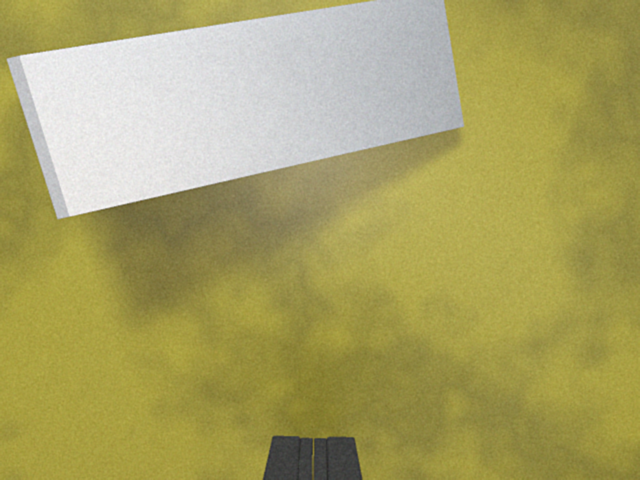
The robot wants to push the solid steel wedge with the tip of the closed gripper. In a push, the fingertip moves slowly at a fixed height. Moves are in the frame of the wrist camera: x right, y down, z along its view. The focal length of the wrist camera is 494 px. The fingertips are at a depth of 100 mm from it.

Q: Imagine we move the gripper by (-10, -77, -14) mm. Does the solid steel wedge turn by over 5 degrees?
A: Yes

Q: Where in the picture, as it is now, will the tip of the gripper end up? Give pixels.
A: (252, 54)

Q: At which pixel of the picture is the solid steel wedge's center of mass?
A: (217, 110)

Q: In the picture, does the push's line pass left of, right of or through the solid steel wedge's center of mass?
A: Right of it

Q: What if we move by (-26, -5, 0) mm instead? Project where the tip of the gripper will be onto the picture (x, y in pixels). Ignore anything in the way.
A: (183, 437)

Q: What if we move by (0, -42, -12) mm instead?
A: (312, 261)
